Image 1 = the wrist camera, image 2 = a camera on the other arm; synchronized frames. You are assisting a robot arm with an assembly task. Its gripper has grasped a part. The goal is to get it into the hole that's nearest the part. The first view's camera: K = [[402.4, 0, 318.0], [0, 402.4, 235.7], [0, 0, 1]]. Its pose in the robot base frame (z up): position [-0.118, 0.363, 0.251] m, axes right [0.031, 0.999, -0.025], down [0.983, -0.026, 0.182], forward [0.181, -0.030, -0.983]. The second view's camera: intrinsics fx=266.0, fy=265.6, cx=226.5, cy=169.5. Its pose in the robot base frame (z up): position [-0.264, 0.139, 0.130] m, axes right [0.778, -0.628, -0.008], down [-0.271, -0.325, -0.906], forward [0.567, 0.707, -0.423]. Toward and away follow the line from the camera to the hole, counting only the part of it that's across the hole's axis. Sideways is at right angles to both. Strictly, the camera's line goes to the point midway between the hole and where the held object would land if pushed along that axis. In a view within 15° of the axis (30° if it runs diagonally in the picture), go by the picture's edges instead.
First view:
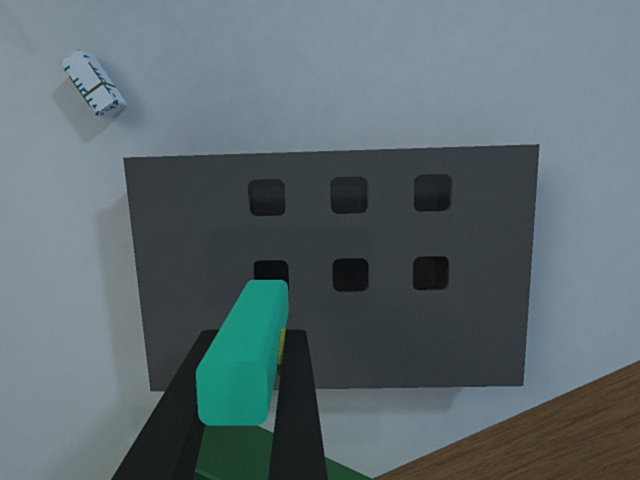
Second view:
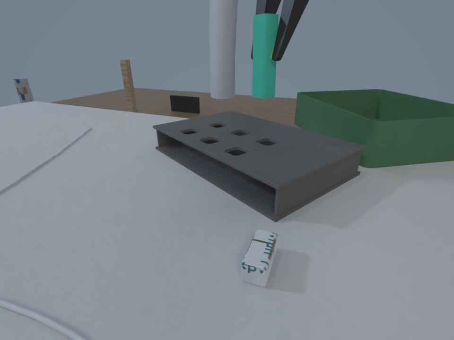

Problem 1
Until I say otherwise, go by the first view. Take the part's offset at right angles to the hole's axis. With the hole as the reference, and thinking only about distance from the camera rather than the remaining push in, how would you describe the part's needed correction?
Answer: Further from the camera
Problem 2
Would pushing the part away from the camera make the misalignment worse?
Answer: No
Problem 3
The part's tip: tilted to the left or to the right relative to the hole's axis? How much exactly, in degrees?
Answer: Left, 1.2 deg
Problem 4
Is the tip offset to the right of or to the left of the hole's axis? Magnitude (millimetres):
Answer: Right, 3.0 mm
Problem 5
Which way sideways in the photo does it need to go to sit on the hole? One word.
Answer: left
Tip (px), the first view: (267, 299)
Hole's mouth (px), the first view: (271, 277)
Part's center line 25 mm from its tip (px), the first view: (259, 321)
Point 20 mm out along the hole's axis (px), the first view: (265, 288)
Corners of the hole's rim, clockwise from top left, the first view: (252, 260), (288, 260), (289, 294), (254, 295)
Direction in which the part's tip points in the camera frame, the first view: [0.00, -0.18, 0.98]
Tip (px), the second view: (263, 96)
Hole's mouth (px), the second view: (267, 141)
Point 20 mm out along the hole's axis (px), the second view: (268, 123)
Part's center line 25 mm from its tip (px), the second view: (264, 71)
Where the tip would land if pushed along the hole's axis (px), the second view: (261, 141)
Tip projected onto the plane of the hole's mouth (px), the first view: (280, 270)
